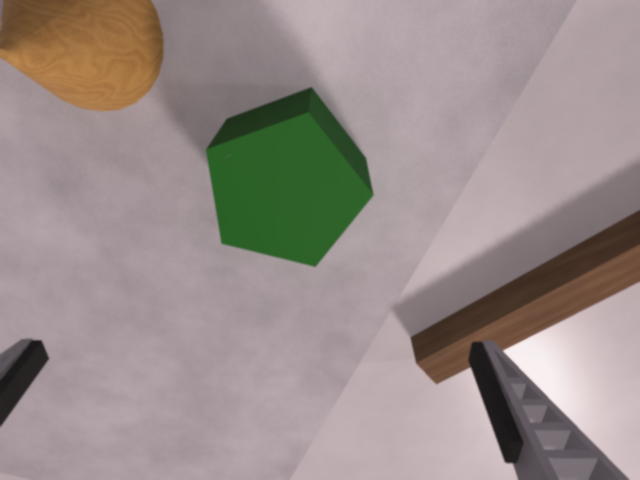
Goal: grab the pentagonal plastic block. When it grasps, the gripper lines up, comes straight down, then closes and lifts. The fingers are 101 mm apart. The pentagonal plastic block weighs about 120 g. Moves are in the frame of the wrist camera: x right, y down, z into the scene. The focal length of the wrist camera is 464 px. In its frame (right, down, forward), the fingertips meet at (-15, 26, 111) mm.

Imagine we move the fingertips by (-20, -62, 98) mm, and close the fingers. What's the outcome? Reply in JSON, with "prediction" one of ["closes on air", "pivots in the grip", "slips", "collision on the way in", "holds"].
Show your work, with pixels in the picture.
Open fingertips: (129, 160) and (353, 159)
Their height above the table: 20 mm
Way in: a finger hits the pentagonal plastic block at (356, 186).
Answer: {"prediction": "collision on the way in"}
